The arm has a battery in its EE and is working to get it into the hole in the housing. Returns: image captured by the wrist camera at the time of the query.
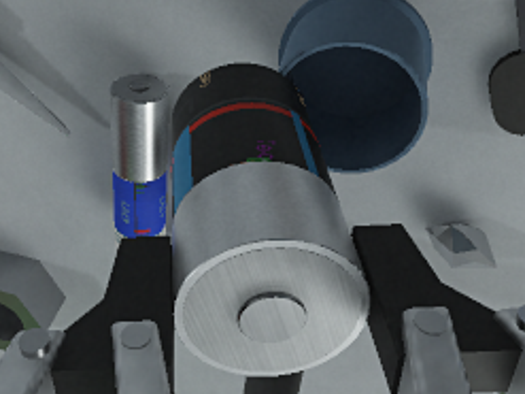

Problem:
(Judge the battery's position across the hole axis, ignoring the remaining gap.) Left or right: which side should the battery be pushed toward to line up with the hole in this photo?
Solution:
right
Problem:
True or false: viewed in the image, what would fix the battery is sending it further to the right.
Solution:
True
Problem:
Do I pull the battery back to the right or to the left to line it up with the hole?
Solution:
right
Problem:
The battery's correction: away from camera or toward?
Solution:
Toward the camera.
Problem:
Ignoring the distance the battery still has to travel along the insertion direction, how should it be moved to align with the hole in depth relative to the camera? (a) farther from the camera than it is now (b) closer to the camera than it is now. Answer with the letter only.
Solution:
b
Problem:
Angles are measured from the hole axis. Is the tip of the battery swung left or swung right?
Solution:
It's swung left.
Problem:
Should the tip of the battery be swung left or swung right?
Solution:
It should be swung right.
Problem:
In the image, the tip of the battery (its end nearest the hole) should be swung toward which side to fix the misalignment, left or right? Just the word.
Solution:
right
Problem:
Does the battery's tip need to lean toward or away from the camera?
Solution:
It needs to lean toward the camera.
